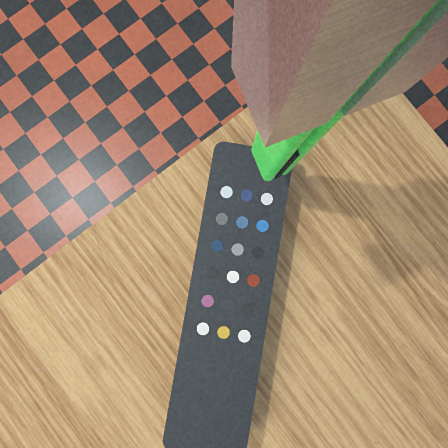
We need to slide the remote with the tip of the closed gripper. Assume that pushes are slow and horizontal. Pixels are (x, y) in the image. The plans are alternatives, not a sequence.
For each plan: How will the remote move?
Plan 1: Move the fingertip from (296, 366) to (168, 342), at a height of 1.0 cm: It slides, and turns clockwise by about 35° (seen from above).
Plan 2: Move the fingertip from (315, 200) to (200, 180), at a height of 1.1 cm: It slides, and turns counterclockwise by about 30° (seen from above).
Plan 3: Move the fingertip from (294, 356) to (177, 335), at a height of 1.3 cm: It slides, and turns clockwise by about 35° (seen from above).
